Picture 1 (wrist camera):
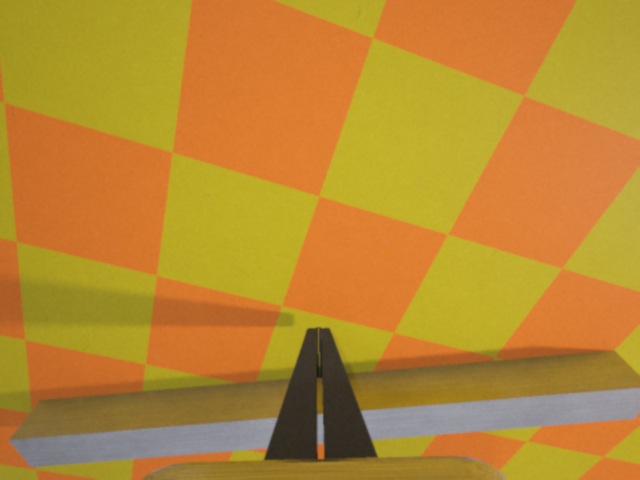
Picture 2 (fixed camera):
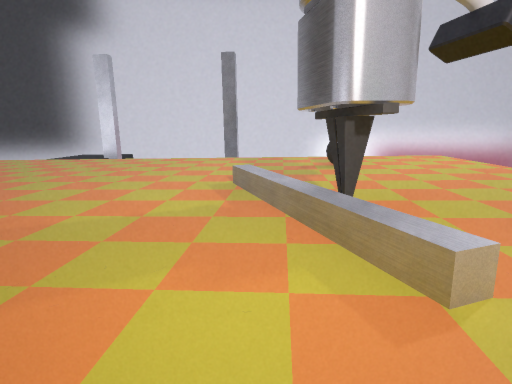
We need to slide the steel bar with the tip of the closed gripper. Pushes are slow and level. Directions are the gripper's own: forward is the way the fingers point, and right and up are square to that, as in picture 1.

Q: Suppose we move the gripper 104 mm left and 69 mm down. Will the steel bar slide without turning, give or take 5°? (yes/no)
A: no

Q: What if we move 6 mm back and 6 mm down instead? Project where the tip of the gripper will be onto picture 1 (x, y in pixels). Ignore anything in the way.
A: (319, 356)

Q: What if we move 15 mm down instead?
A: (319, 360)
